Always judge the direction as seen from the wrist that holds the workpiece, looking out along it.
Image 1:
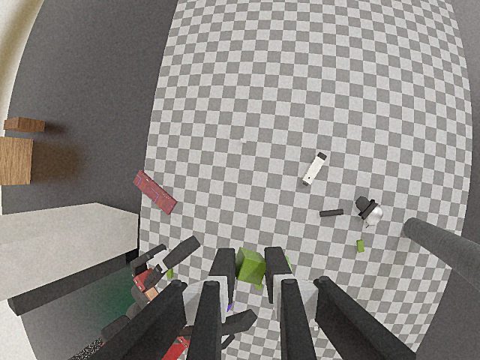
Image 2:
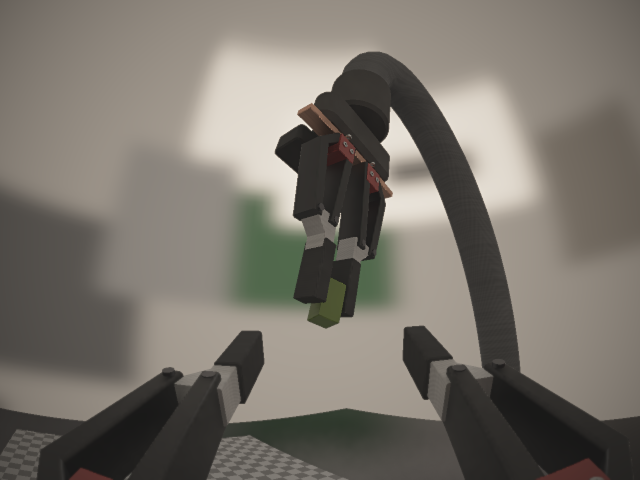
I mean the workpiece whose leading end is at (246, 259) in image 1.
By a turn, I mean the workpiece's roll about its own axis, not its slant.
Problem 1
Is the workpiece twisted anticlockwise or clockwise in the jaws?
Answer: clockwise
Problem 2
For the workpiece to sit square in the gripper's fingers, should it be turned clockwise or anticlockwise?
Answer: anticlockwise
